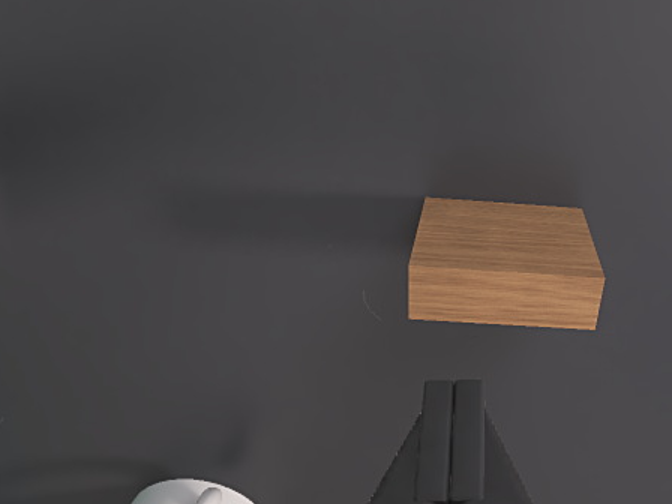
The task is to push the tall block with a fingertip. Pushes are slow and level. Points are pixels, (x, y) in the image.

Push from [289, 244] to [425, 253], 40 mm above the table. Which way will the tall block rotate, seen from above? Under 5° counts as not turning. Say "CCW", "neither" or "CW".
neither
